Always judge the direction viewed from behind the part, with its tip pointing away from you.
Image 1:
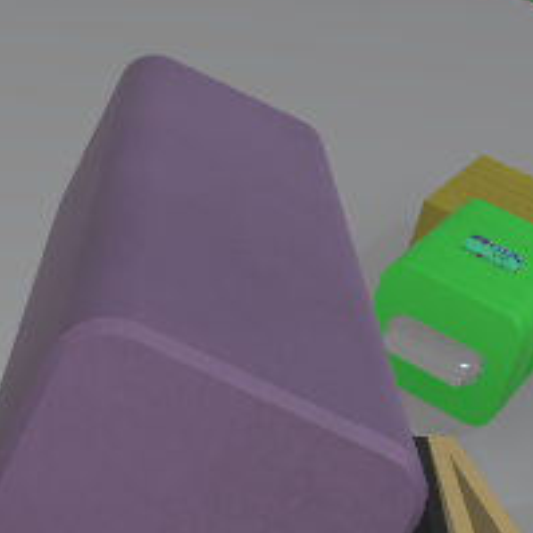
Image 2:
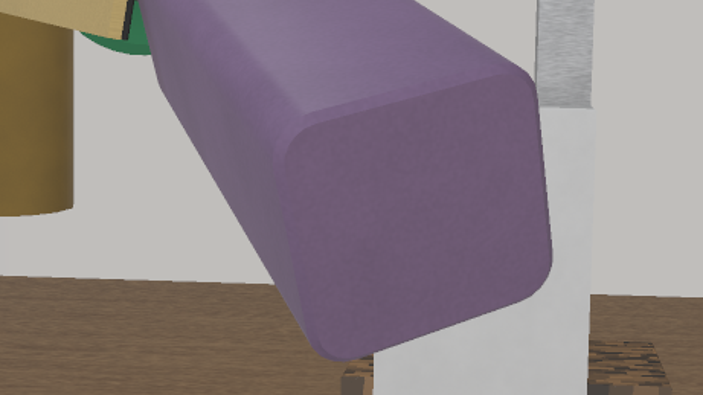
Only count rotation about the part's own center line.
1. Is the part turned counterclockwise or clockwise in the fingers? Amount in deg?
clockwise, 22.6°
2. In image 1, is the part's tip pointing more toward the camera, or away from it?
away
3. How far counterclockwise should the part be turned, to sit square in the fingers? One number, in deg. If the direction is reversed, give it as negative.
22.6
